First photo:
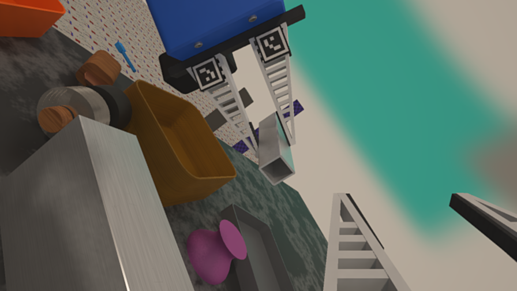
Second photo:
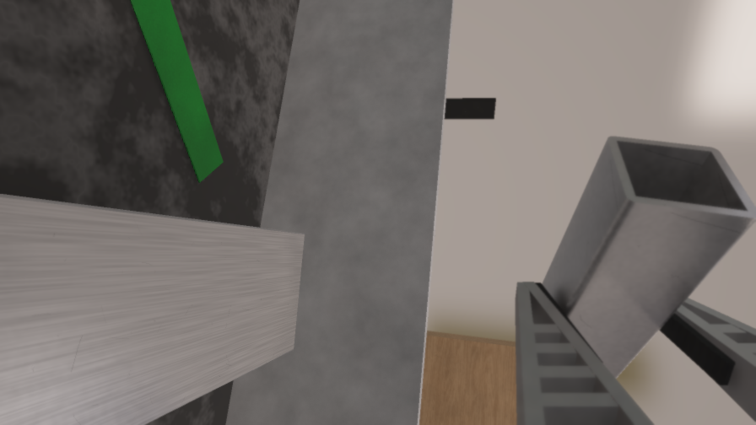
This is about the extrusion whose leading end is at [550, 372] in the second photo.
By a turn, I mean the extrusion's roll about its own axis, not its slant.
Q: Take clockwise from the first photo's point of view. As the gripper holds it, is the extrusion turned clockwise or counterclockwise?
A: counterclockwise
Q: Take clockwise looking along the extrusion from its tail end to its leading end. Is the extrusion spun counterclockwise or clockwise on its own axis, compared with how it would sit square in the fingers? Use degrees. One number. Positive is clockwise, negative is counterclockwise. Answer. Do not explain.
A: 12
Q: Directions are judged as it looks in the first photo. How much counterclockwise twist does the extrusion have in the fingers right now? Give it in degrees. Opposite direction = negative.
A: 12
